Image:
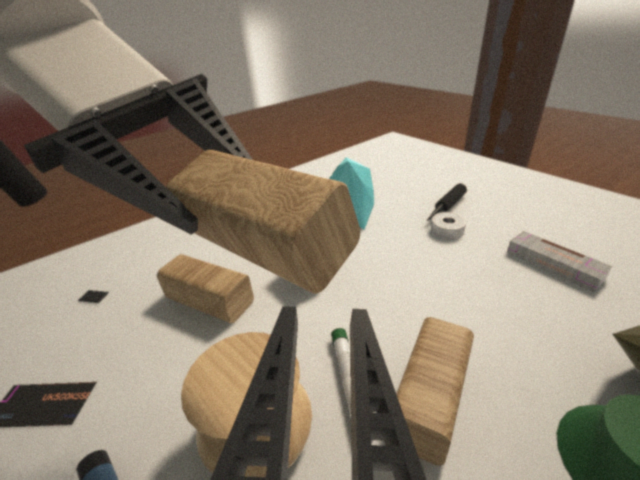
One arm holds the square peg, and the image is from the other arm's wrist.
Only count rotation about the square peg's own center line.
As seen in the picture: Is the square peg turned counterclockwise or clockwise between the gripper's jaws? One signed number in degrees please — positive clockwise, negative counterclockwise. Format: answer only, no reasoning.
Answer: -11.5
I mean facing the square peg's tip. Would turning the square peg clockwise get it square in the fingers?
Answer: yes
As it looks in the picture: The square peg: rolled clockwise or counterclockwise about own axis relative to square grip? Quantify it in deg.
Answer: counterclockwise, 11.5°
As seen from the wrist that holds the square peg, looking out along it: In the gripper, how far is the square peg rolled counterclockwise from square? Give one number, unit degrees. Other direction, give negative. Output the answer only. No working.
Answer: -11.5
